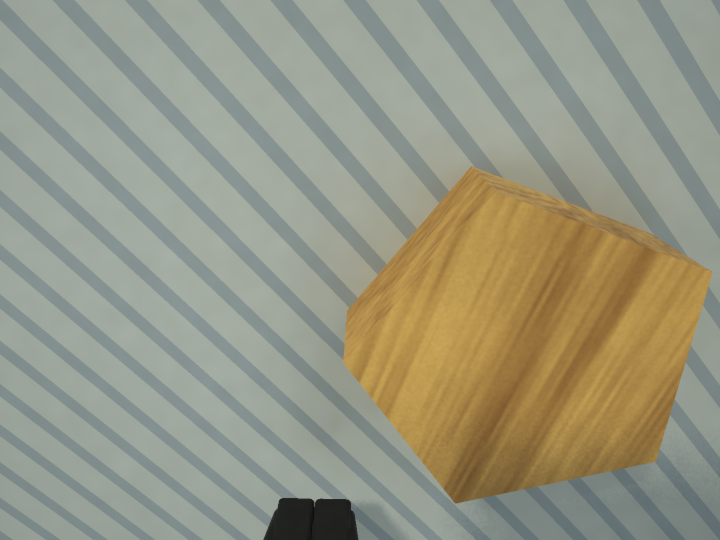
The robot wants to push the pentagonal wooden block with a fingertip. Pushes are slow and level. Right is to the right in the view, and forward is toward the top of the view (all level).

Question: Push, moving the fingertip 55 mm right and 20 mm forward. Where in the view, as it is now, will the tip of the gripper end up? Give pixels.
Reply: [562, 447]

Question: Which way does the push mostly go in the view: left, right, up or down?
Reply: right

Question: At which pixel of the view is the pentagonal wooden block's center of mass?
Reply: [515, 340]

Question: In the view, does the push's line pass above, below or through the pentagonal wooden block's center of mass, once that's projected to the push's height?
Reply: Below it

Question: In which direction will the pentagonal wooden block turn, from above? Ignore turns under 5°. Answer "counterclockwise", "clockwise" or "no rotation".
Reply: counterclockwise
